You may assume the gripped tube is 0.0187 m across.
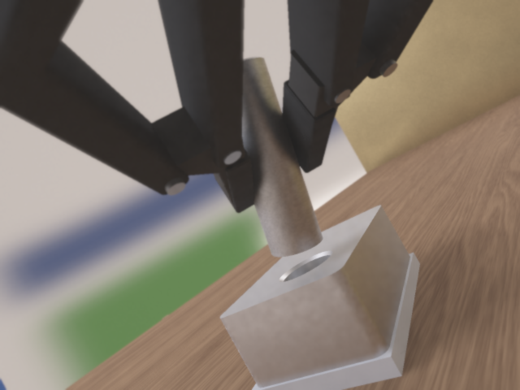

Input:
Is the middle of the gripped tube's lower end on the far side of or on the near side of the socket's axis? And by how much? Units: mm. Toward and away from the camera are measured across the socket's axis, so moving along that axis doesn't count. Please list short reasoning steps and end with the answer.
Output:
Tip at (296, 245), socket at (305, 265)
Gap along the axis ≈ 8.8 mm
Pushed straight in, it lands at (309, 267)
Its miss has a component of 3.0 px to the near side
Scale that way ≈ 0.56 px/mm
Offset = 3.0 / 0.56 = 5.4 mm
So: near side, 5.4 mm
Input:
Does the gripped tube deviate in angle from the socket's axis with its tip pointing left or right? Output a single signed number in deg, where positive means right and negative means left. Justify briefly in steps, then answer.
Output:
Tip at (296, 245)
50 mm back along its center line: (249, 106)
If it were straight, that would be at (227, 120)
The difference has a component of 25.7 px right
At about 2.94 px/mm, that's 25.7 / 2.94 = 8.7 mm
Its top leans asin(8.7 / 50) = 10° that way, so its tip points left
So: -10
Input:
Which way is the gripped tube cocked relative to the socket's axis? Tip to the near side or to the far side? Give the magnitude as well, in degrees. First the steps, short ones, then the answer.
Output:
If it were straight, the gripped tube would be seen about 82° from end-on
It's seen about 73° from end-on
Its top leans 82 - 73 = 9° to the near side, so its tip points to the far side
So: far side, 9°
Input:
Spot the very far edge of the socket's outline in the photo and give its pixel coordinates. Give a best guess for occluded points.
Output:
(303, 261)
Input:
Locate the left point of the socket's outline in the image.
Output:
(282, 279)
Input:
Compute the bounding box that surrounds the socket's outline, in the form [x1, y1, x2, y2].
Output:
[282, 252, 329, 280]
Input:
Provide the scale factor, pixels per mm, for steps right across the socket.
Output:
2.8
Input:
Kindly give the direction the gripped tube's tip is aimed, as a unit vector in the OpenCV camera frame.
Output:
[0.32, 0.93, 0.14]
